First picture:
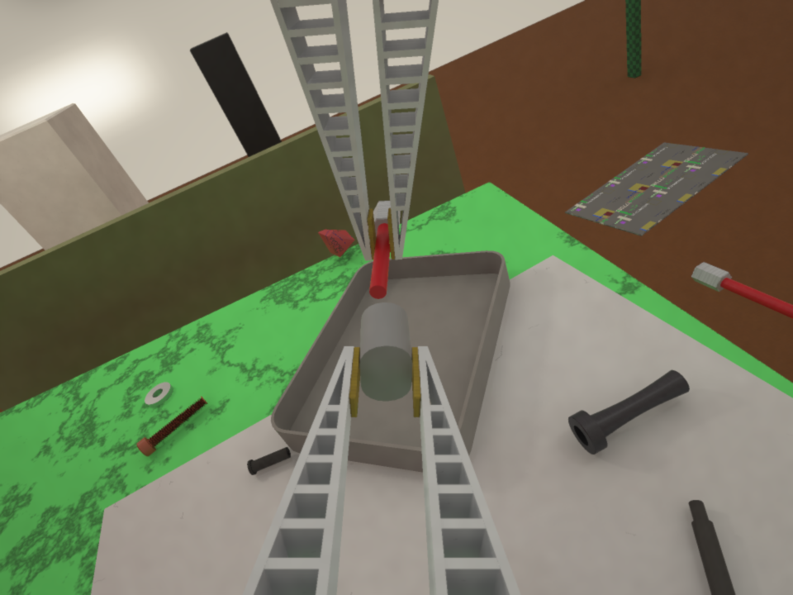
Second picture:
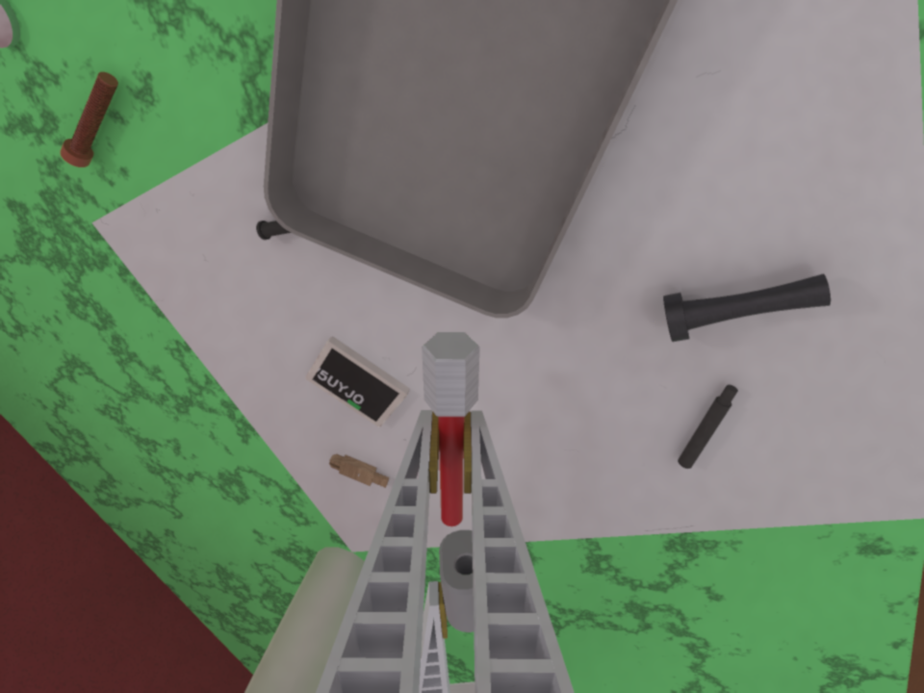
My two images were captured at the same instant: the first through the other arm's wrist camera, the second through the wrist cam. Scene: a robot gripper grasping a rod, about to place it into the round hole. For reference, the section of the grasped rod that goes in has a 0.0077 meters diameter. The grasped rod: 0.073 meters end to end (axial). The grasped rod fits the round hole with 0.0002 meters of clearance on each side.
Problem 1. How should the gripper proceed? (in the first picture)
Swing the rod's tail end 5° left and 3° away from the camera, pivoting on its leading end. Move the rod 3.1 mm right and 1.9 mm toward the camera. Then slide it straight in.
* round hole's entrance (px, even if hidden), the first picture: (386, 323)
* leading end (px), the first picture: (377, 292)
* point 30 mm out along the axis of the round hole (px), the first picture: (384, 281)
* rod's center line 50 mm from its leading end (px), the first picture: (384, 233)
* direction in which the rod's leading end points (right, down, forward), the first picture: [-0.04, 0.64, -0.77]
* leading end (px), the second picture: (451, 517)
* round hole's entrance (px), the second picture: (466, 563)
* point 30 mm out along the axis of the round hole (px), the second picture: (459, 509)
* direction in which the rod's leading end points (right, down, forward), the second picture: [0.00, 0.81, 0.59]
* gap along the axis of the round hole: 24.2 mm
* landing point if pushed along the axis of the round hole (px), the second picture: (457, 560)
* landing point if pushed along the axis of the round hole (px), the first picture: (378, 327)
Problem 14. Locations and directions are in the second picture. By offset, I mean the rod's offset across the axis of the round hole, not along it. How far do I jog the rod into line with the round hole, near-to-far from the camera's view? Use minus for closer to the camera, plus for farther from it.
-2.1 mm
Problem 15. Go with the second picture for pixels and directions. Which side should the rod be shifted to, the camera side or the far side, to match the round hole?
The camera side, 2.1 mm.
